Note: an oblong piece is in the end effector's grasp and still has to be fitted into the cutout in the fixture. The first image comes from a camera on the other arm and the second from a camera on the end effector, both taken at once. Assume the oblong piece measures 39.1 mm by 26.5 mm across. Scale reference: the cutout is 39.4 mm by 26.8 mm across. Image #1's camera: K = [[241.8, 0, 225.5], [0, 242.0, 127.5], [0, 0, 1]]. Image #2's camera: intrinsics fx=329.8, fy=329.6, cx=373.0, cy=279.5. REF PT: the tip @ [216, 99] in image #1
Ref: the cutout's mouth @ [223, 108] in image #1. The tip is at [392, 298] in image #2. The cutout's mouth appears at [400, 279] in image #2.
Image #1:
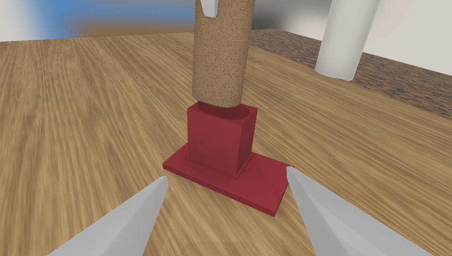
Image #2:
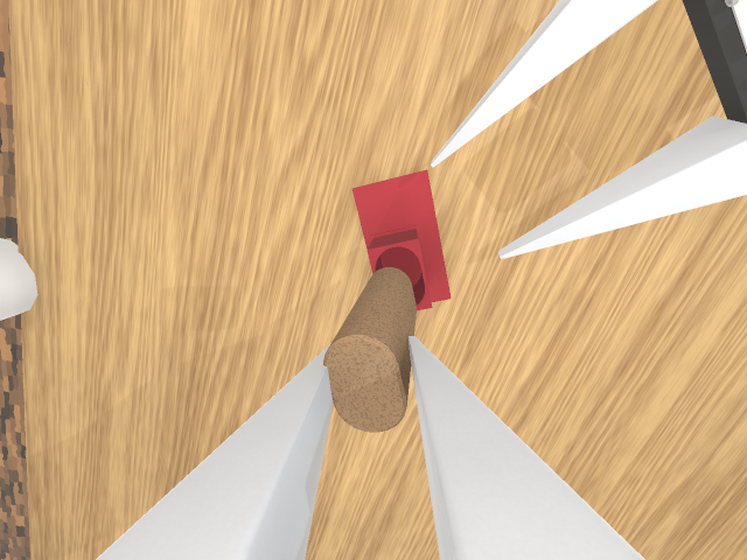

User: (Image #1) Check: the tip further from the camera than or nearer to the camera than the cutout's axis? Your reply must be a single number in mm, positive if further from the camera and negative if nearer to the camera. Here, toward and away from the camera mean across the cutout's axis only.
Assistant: +10.6

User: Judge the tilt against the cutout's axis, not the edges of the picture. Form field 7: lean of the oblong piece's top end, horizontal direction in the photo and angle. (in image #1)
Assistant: Right, 2°

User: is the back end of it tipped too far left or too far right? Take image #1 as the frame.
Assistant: right

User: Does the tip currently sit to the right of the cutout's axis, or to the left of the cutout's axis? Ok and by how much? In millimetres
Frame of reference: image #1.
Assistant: 5.7 mm left

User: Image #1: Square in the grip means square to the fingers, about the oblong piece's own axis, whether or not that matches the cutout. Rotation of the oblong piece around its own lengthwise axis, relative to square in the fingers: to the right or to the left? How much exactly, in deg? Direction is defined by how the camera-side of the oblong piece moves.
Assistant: 8° right

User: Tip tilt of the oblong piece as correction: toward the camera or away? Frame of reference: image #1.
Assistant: As correction, the tip should be tilted 4° away from the camera.

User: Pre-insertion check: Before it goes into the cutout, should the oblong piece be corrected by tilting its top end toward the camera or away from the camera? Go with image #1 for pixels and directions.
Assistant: Its top end should be tilted 4° toward the camera.
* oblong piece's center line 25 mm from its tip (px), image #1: [219, 67]
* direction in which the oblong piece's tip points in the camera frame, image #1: [-0.10, 0.88, 0.47]
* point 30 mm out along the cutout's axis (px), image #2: [399, 295]
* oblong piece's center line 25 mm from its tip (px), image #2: [387, 314]
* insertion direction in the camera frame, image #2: [0.09, -0.28, 0.96]
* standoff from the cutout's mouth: 1.9 mm
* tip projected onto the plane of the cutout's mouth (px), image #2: [392, 297]
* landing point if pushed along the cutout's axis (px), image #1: [216, 101]
